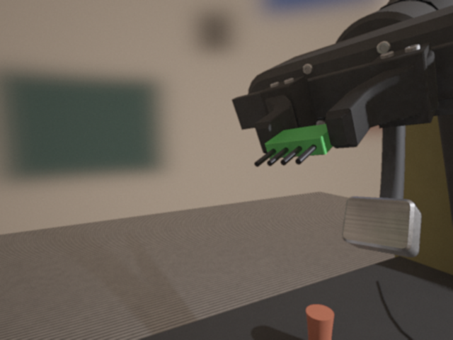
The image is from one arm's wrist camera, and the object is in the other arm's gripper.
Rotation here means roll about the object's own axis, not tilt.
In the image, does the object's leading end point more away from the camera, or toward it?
Toward

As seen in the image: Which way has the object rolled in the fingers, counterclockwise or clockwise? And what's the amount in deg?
1 deg counterclockwise
